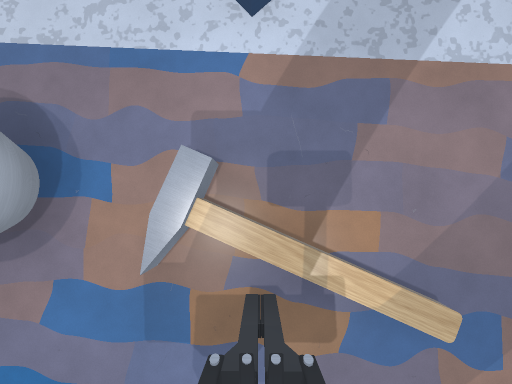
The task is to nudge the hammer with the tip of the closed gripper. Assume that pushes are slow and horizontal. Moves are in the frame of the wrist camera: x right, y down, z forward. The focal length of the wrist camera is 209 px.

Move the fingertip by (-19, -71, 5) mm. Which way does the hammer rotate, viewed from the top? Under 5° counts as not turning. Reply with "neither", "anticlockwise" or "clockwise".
anticlockwise

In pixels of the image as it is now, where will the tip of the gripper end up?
(234, 196)

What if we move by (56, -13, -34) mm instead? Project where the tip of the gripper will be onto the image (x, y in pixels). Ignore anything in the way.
(369, 310)

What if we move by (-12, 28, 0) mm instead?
(242, 341)

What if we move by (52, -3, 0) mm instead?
(337, 296)

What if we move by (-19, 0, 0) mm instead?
(232, 300)
